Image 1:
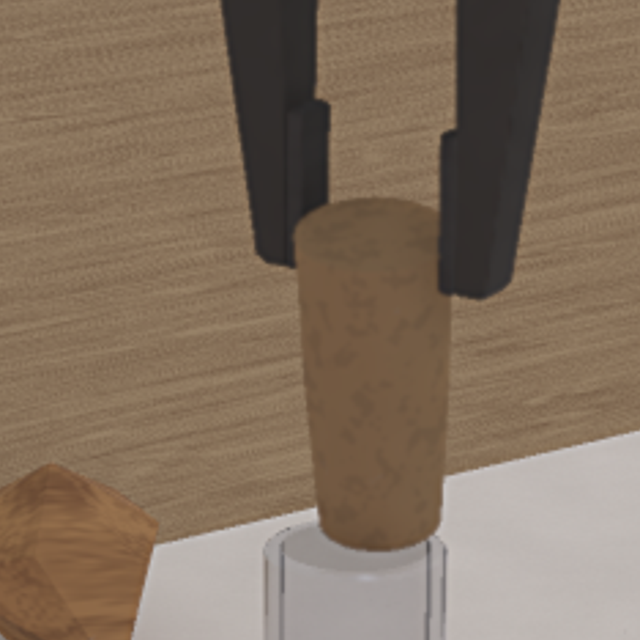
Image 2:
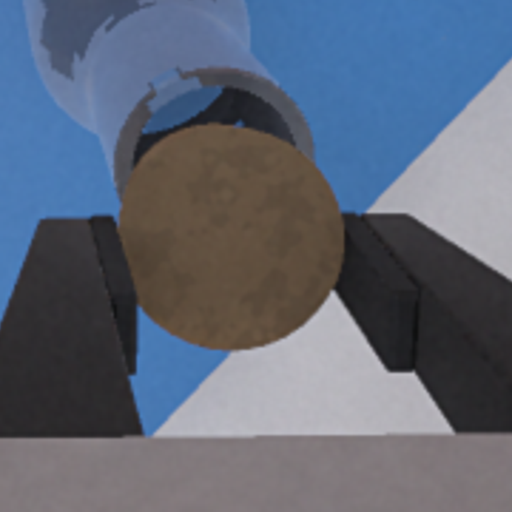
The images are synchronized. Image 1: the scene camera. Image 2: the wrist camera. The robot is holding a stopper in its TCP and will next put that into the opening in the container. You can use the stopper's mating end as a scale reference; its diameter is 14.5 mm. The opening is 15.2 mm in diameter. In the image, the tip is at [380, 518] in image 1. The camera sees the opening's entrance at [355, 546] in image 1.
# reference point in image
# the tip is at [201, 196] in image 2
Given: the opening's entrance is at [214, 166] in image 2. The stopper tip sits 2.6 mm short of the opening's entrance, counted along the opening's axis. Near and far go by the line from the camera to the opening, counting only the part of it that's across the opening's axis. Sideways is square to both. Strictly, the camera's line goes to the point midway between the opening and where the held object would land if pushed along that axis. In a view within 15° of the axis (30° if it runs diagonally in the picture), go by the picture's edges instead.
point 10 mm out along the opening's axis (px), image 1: [356, 451]
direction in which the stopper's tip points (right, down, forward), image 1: [0.00, 0.87, 0.49]
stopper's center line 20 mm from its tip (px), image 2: [216, 220]
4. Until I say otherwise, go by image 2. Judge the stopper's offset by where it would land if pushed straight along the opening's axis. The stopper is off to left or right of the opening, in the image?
Left
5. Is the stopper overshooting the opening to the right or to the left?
left
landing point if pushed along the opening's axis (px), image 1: [379, 543]
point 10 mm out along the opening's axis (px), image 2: [233, 199]
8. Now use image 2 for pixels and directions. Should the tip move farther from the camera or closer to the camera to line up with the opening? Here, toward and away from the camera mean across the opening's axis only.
closer
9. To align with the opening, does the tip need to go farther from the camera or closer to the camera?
closer
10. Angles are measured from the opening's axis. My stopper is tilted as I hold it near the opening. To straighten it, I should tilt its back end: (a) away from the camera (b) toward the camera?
a
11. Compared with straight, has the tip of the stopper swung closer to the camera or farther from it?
farther
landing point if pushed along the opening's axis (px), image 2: [197, 188]
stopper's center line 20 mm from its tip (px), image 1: [376, 346]
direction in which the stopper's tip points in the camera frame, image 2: [0.11, -0.05, 0.99]
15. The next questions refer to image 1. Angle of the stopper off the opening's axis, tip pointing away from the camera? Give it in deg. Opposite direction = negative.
13
